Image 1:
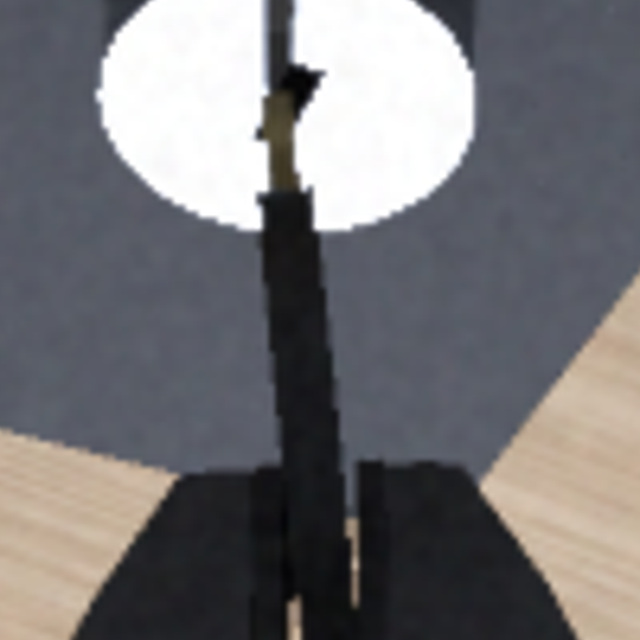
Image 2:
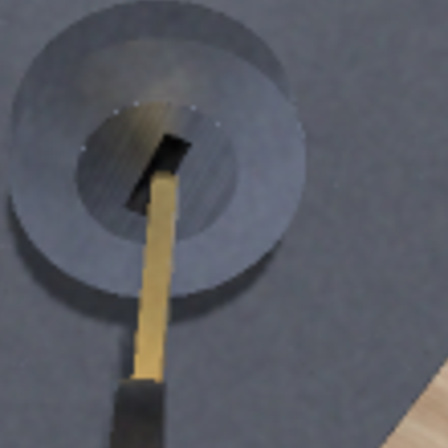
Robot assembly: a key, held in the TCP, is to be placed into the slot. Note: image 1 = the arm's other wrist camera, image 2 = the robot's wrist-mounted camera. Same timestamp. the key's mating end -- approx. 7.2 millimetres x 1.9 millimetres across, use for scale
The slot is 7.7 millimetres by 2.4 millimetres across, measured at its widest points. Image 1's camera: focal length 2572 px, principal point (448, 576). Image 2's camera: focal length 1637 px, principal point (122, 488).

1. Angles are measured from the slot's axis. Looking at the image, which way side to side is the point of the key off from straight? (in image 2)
Right
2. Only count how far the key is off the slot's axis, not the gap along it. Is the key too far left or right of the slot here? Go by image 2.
right
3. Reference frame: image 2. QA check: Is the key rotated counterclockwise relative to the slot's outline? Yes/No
Yes
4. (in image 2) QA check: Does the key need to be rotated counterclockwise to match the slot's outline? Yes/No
No
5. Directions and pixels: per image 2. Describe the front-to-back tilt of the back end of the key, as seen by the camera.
Leaning away from the camera
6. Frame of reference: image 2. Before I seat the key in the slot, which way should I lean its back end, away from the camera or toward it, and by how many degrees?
Toward the camera, by 15 degrees.
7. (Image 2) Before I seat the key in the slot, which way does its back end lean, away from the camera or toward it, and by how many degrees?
Away from the camera, by 15 degrees.
